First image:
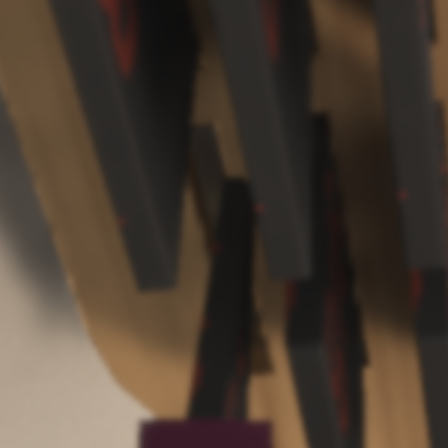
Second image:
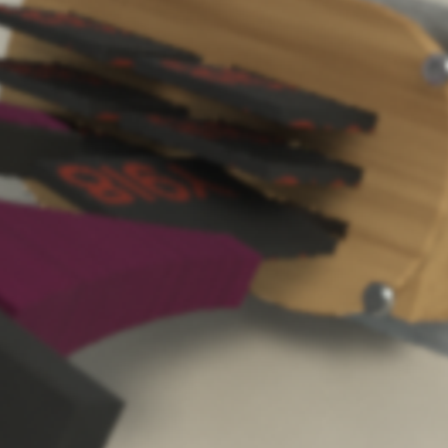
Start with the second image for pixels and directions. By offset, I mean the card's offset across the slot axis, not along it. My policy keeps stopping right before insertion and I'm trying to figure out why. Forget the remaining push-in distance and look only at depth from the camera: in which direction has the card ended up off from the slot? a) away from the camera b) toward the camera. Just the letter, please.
b

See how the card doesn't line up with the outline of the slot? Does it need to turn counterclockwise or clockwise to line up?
counterclockwise

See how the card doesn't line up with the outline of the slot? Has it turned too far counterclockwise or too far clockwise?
clockwise

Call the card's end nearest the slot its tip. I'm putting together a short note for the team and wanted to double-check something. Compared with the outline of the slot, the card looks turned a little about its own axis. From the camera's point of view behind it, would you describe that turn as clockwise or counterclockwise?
Clockwise

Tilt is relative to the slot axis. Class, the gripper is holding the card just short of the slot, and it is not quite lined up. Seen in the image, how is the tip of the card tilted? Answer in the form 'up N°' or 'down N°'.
up 3.5°
